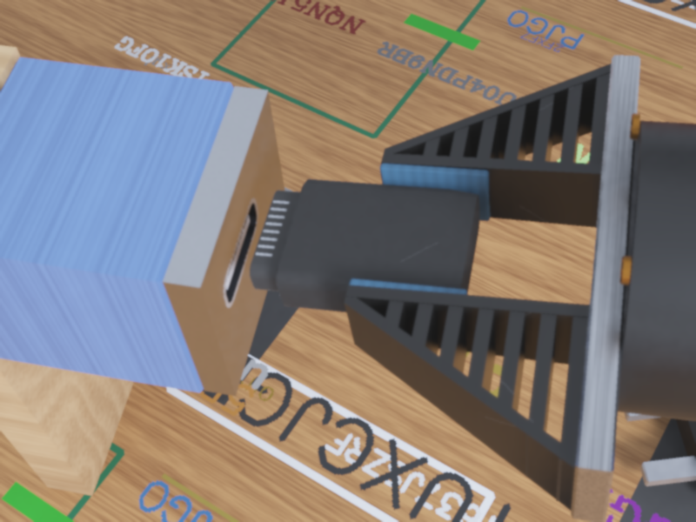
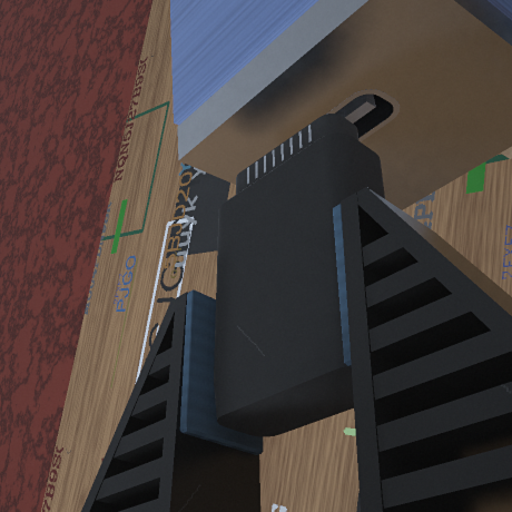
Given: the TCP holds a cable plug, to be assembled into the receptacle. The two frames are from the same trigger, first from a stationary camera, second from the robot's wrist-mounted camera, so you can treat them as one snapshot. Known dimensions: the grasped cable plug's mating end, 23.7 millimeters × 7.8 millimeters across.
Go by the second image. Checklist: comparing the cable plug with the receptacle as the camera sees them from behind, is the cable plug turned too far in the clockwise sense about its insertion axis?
Yes
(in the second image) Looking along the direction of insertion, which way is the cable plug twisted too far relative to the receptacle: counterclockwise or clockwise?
clockwise
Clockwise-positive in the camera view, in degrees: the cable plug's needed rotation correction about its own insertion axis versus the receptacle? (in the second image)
-2.5°
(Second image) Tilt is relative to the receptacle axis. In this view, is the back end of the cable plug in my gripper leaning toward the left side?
Yes
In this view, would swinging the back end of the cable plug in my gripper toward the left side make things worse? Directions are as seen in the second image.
Yes
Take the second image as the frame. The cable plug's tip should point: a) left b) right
a
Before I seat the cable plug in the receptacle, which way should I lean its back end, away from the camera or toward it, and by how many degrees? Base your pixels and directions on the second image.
Away from the camera, by 4.3 degrees.
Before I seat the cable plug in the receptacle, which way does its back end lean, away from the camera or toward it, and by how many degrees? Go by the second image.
Toward the camera, by 4.3 degrees.
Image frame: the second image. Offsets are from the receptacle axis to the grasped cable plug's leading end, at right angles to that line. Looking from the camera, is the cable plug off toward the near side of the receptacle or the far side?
Near side
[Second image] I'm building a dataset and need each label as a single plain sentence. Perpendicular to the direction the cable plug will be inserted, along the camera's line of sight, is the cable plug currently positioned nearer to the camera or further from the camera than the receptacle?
It is positioned nearer to the camera.
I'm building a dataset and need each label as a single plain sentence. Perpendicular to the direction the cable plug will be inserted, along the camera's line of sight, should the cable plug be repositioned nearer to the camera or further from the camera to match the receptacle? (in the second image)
It should be repositioned further from the camera.
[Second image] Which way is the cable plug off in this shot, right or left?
It's off to the left.
